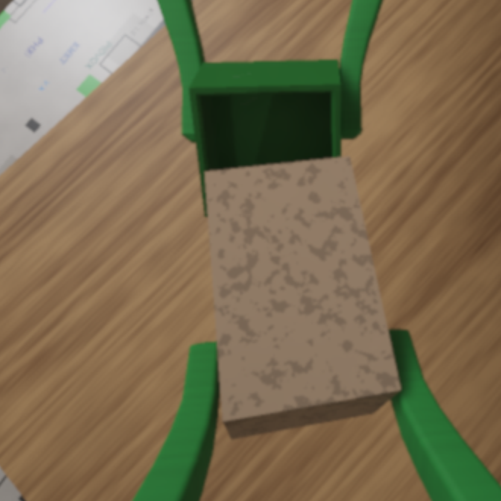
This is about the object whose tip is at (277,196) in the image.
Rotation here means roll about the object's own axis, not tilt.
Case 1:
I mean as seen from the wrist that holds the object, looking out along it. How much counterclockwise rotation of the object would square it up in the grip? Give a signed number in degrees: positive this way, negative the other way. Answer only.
2
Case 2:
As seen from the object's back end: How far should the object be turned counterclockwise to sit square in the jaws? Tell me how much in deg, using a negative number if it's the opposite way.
2
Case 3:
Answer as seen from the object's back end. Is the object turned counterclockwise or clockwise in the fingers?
clockwise
